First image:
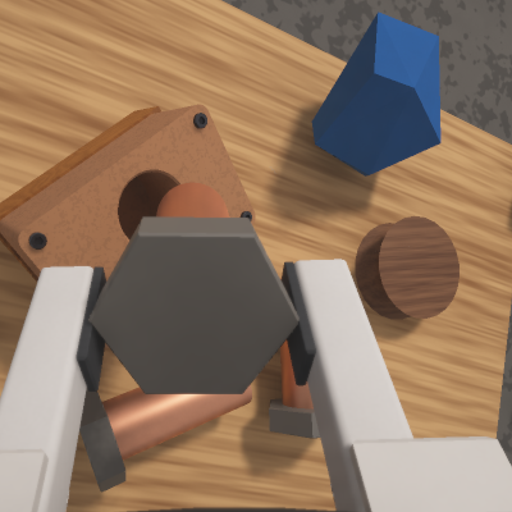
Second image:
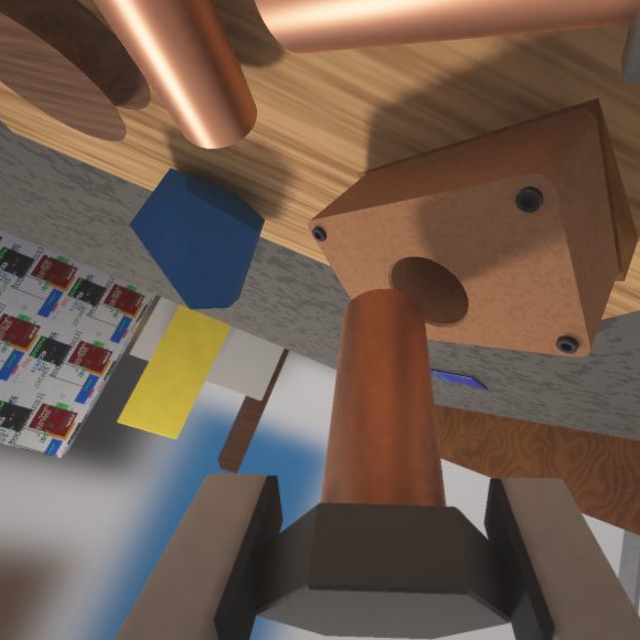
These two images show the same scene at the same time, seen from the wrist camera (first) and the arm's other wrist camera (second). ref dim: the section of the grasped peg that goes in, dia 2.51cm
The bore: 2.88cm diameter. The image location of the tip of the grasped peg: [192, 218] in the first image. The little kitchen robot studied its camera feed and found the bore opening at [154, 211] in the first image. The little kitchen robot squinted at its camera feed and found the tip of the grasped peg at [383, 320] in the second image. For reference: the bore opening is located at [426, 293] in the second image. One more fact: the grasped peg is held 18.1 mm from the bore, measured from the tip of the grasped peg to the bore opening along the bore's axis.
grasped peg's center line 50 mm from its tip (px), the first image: [194, 277]
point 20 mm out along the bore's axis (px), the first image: [181, 216]
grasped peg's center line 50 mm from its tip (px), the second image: [383, 484]
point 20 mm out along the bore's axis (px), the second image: [395, 335]
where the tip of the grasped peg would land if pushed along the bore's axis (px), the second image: [412, 284]
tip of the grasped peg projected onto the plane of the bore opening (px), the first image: [167, 213]

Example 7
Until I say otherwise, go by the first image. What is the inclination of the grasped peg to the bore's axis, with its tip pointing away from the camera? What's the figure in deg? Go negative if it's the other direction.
29

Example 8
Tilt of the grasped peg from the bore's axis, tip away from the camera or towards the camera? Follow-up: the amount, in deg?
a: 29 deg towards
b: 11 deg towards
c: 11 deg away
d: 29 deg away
d

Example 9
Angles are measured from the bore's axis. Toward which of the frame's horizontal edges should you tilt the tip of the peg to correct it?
Toward the bottom edge

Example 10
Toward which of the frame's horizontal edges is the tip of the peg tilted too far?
Toward the top edge

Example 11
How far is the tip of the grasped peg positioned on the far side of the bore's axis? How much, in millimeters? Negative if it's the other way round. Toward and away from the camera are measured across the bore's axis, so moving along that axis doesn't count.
6

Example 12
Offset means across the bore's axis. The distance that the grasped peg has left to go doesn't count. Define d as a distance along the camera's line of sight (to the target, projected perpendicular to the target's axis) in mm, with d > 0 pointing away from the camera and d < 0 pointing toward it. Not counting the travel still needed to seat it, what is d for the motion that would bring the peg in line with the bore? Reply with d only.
-6

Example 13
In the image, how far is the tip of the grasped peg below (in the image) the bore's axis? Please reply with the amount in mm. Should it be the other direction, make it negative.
0
